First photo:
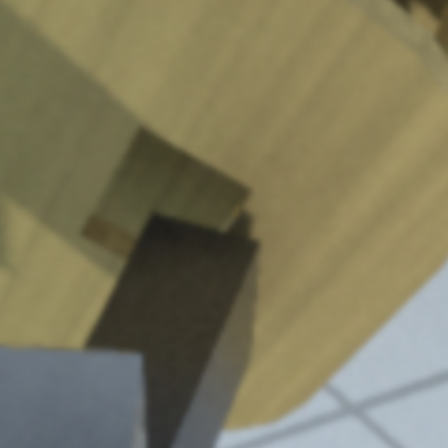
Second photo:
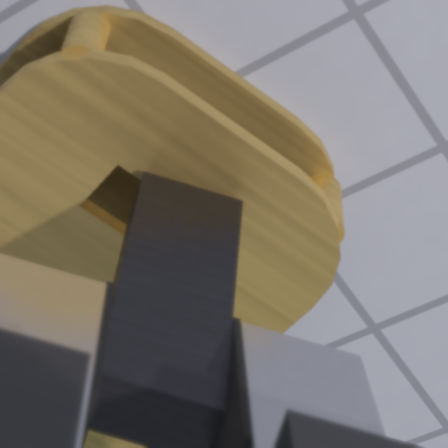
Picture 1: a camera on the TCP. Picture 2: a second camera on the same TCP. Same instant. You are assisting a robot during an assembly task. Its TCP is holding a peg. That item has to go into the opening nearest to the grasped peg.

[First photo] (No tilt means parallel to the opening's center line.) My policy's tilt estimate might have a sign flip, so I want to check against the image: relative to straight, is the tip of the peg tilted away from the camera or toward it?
The tip is tilted away from the camera.
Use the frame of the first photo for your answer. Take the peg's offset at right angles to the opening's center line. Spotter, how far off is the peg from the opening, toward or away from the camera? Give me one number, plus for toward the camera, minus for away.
-4 mm
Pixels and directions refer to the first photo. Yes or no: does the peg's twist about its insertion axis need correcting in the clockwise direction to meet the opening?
Yes
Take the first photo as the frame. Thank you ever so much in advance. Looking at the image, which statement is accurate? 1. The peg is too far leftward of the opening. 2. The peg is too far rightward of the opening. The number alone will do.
2
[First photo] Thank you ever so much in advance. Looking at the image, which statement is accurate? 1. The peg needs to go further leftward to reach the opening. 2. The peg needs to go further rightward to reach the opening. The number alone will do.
1
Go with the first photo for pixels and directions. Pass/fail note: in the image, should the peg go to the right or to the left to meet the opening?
To the left
